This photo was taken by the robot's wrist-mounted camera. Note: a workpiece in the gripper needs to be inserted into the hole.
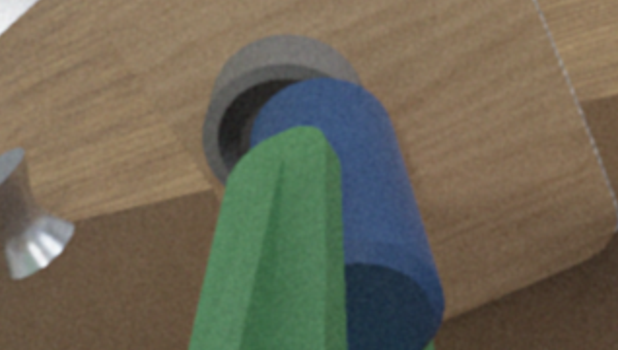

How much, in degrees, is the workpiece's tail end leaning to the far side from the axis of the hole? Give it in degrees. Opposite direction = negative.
1.5

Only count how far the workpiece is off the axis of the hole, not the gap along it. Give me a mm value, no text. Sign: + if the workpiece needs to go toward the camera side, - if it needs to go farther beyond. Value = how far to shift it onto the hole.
-4.1

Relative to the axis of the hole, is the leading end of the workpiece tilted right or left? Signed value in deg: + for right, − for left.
-4.3

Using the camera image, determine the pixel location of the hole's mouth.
[285, 141]

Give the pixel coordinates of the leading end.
[321, 137]

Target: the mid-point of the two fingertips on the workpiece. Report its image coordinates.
[333, 217]

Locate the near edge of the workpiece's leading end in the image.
[324, 83]

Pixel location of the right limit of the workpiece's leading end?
[380, 136]

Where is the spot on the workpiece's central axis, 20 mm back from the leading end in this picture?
[331, 200]

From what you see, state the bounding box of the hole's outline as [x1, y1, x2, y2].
[217, 78, 354, 198]

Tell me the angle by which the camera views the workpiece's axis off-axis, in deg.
30.2

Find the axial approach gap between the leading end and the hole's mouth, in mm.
5.5

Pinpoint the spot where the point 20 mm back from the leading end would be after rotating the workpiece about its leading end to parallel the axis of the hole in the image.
[322, 197]

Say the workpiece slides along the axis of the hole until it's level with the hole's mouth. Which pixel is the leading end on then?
[321, 122]
